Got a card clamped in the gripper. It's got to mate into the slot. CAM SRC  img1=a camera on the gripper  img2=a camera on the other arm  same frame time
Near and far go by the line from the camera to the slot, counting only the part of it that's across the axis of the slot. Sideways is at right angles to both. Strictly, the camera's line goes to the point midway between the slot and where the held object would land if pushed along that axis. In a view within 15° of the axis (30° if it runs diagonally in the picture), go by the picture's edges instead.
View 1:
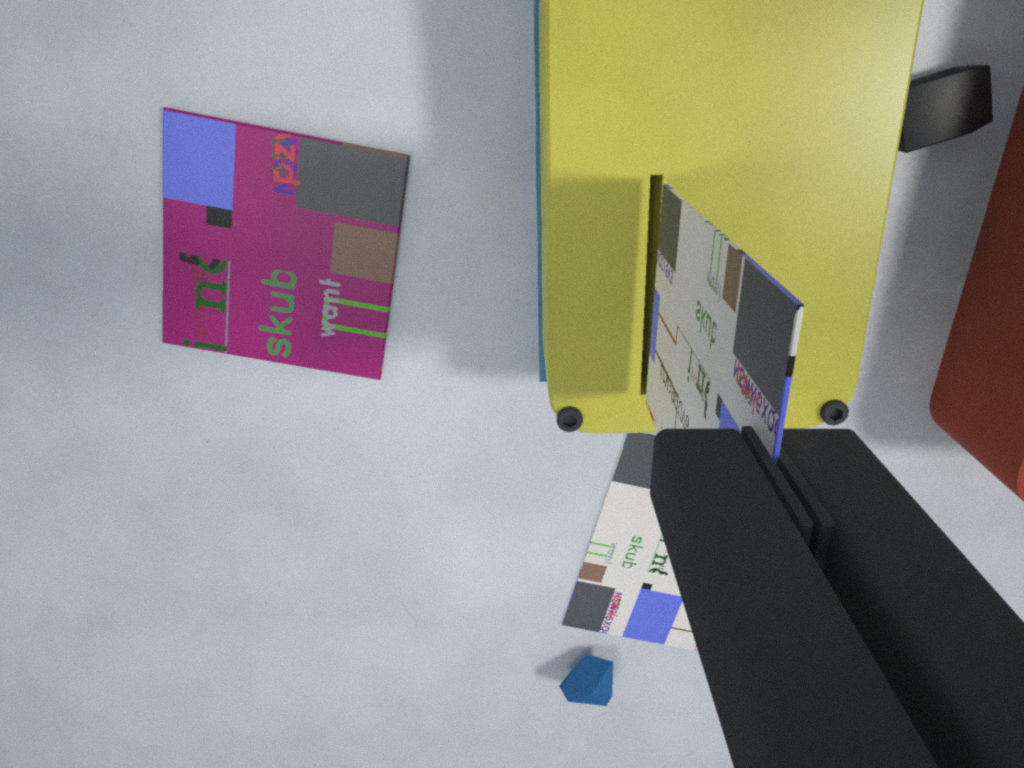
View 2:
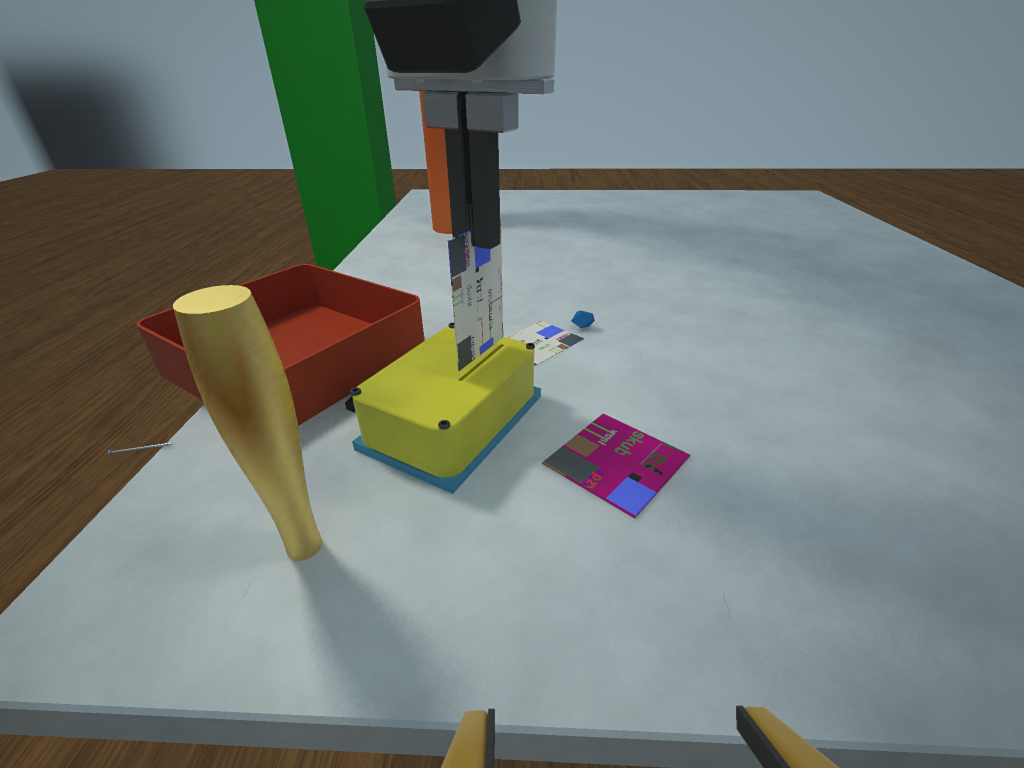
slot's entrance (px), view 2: (482, 361)
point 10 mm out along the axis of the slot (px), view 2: (481, 348)
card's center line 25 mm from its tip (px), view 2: (480, 320)
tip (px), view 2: (482, 353)
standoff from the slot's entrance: 6.2 mm
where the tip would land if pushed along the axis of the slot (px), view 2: (482, 361)
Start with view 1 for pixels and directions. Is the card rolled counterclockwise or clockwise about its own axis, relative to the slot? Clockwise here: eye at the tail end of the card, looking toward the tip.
clockwise
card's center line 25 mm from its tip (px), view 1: (676, 336)
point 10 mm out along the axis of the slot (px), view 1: (658, 304)
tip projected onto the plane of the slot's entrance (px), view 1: (651, 291)
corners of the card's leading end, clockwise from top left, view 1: (662, 190), (666, 190), (649, 397), (645, 397)
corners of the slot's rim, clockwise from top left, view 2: (457, 379), (501, 343), (504, 344), (461, 380)
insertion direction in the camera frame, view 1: [0.00, -0.41, 0.91]
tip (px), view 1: (655, 299)
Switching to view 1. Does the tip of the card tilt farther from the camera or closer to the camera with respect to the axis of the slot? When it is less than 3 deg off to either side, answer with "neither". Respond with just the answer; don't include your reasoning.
neither
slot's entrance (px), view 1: (650, 291)
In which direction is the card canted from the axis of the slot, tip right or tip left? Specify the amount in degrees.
0 deg
